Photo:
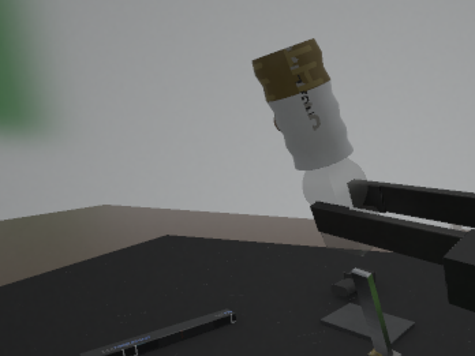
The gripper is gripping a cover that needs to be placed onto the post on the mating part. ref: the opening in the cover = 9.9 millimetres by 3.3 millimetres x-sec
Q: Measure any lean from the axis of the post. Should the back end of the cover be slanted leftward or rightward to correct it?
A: It should be slanted rightward.

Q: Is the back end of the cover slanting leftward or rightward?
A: It slants leftward.

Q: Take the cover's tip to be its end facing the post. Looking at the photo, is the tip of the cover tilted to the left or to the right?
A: To the right.

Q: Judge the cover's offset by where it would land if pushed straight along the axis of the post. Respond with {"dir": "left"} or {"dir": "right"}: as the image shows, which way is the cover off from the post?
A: {"dir": "right"}

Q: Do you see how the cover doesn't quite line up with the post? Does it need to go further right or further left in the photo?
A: It needs to go further left.

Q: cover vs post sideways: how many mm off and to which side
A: 1.4 mm, right
